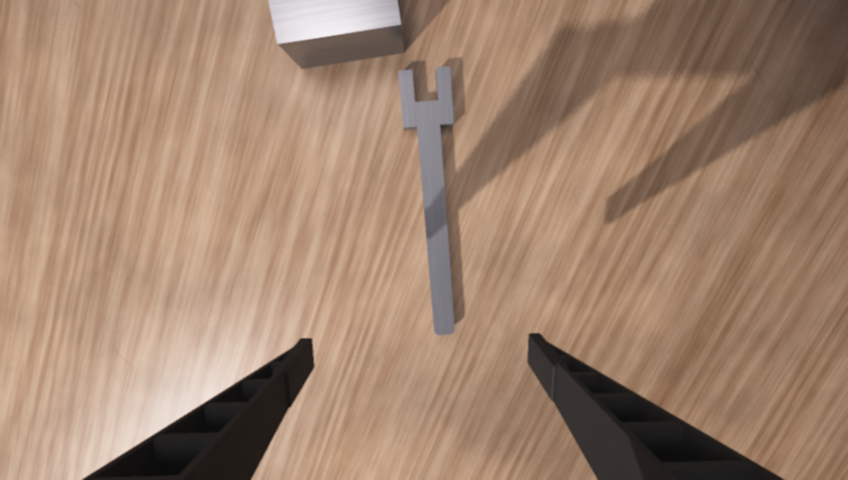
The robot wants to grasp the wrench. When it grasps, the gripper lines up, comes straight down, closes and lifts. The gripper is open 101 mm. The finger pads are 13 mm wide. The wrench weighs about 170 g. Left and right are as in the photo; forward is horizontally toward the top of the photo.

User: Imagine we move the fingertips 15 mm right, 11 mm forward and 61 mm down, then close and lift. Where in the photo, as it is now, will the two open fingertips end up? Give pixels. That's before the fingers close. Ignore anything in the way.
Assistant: (366, 289) and (517, 286)

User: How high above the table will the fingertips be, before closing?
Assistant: 4 mm

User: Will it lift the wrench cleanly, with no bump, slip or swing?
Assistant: Yes

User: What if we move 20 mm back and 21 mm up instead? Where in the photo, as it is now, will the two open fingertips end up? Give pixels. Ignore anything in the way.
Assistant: (299, 424) and (542, 418)

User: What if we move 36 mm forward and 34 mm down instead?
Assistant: (330, 261) and (509, 258)
